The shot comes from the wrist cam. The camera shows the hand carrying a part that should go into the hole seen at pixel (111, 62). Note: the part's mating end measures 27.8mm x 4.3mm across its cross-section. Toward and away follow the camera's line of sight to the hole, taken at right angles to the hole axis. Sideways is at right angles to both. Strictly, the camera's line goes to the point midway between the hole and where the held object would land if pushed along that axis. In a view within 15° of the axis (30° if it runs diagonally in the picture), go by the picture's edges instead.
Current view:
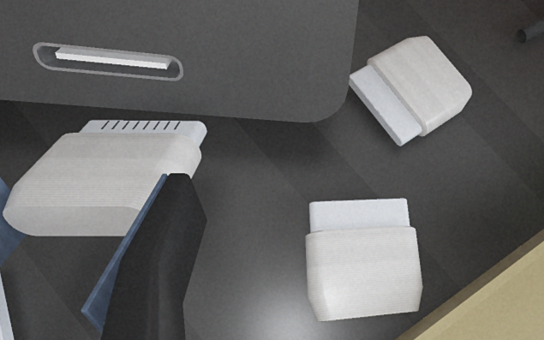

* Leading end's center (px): [148, 127]
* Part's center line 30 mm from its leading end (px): [83, 217]
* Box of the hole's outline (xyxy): [37, 45, 180, 77]
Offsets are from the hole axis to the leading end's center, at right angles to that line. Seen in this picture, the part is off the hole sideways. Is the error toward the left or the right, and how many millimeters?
Toward the right, 13.3 mm
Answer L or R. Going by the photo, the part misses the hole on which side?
R
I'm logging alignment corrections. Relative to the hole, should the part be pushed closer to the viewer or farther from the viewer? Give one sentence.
It should be pushed closer to the viewer.
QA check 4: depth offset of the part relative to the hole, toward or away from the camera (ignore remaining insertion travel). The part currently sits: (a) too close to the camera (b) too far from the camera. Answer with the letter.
b
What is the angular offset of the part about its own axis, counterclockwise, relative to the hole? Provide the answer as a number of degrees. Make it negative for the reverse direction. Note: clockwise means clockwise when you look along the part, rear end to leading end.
9
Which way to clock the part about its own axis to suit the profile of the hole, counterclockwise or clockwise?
Clockwise
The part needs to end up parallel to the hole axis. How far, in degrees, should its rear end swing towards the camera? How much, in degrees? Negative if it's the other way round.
6
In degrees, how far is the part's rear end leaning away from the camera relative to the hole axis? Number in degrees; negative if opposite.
6
